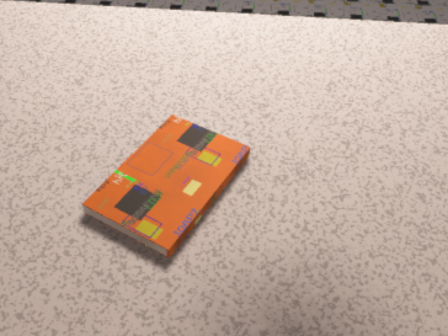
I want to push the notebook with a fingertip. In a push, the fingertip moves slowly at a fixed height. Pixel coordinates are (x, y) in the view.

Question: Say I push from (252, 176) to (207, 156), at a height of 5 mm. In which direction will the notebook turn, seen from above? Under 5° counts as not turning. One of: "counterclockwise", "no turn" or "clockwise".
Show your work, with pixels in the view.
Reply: In the view, it goes mostly left.
The center of mass is at (170, 178).
The push's line passes above the center of mass.
Pushing left, above the center of mass, turns it counterclockwise.
Answer: counterclockwise
